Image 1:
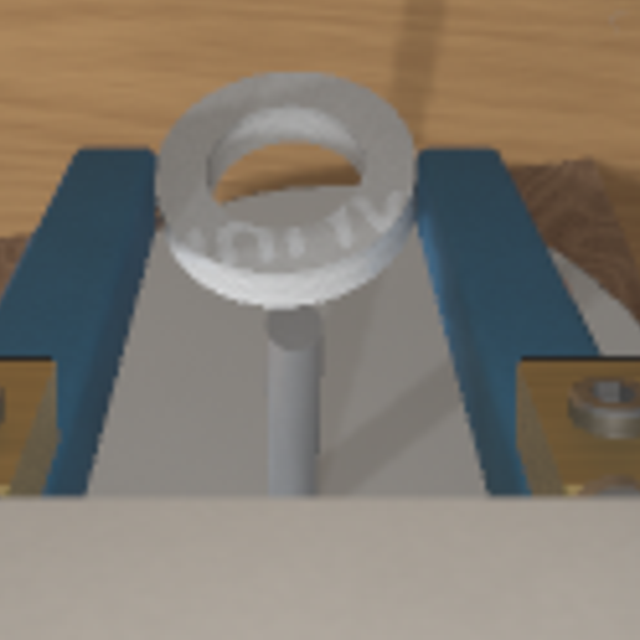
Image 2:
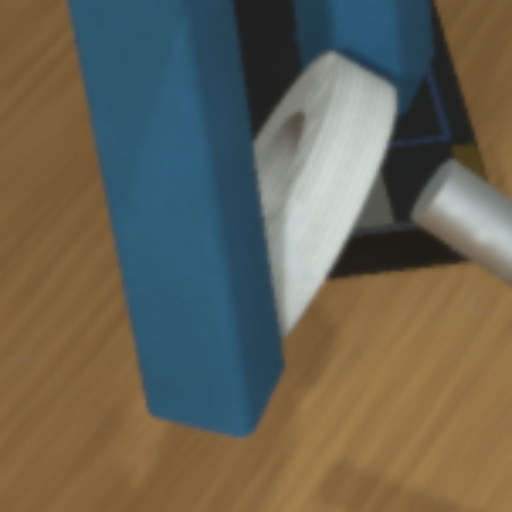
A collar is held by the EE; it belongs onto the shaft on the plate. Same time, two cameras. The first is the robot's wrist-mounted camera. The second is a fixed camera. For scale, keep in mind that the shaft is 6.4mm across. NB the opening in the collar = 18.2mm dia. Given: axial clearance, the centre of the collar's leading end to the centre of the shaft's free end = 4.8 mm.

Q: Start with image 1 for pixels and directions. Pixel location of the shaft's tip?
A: (294, 325)
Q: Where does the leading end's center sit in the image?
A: (289, 200)
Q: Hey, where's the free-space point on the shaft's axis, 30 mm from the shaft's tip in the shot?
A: (295, 158)
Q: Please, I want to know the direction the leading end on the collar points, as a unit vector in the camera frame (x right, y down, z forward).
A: [0.08, 0.74, 0.67]
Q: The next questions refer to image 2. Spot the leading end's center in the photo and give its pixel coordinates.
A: (313, 232)
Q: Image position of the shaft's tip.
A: (432, 189)
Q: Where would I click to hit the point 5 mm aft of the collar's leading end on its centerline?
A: (265, 206)
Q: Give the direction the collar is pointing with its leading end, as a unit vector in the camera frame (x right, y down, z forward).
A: [0.86, 0.44, 0.27]
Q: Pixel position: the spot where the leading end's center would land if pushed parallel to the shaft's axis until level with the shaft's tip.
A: (357, 261)
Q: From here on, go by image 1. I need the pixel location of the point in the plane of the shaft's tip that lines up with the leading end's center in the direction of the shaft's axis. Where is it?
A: (289, 224)
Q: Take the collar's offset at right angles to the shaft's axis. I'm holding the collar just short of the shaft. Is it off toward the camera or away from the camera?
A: It's off away from the camera.
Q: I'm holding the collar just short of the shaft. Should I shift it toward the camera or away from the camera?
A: I should shift it toward the camera.
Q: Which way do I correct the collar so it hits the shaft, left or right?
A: right
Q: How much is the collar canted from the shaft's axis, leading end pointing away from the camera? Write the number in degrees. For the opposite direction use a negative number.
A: -2
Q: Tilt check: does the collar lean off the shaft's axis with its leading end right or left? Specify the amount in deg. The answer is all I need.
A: right, 5°
